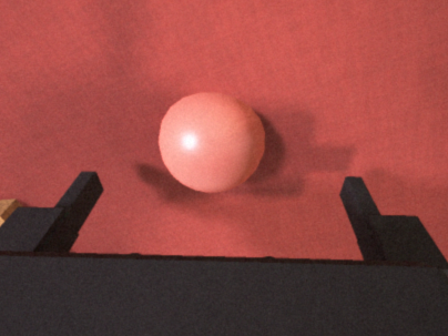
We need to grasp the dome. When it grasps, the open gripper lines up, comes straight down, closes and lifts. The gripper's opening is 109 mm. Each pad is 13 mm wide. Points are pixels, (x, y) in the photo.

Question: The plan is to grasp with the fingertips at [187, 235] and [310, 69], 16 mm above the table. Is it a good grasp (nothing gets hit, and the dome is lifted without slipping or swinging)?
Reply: No
